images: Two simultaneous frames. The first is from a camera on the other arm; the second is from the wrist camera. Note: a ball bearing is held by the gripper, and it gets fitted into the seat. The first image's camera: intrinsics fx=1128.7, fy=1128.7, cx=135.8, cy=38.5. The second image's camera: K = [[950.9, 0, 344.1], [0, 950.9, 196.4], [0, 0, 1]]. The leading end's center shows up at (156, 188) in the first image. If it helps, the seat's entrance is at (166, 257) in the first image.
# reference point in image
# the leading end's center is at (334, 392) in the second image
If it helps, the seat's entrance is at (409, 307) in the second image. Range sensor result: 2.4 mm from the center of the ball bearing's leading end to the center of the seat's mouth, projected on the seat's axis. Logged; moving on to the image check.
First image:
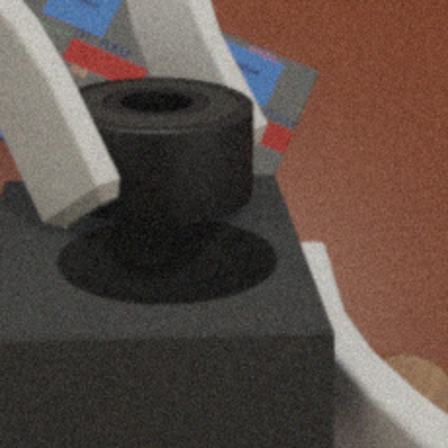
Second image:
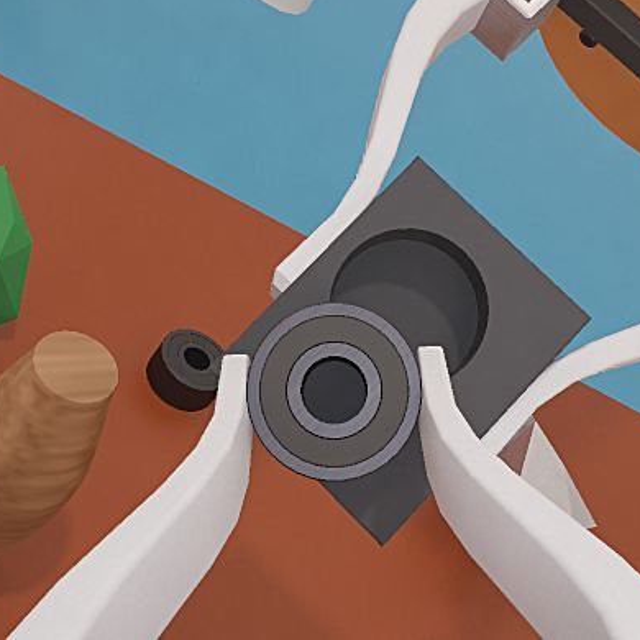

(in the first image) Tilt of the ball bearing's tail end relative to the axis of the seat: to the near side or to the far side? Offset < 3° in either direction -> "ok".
ok

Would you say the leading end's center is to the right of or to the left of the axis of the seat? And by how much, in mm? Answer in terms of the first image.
left, 1 mm

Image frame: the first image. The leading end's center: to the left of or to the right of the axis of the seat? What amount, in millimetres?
left, 1 mm

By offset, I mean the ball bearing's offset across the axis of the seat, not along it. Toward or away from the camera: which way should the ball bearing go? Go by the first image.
Toward the camera

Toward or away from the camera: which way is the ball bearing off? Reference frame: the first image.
Away from the camera

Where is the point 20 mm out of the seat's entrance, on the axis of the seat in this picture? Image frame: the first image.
(163, 110)

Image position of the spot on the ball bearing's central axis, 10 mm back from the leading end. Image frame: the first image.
(156, 124)

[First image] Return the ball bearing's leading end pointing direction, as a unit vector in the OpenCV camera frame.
[0.00, 0.97, 0.23]

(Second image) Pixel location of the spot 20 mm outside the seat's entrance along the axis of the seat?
(418, 296)

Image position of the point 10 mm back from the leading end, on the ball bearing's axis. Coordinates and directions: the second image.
(334, 390)

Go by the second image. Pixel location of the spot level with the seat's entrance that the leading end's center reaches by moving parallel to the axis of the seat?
(334, 392)

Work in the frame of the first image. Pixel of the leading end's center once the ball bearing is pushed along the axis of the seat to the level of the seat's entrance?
(156, 203)

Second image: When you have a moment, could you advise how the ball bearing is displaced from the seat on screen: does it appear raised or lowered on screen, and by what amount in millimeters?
Lowered, 15 mm

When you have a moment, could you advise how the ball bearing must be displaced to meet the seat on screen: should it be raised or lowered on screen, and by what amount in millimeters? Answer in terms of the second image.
Raised, 15 mm

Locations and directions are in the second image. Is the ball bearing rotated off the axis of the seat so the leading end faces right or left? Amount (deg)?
0°
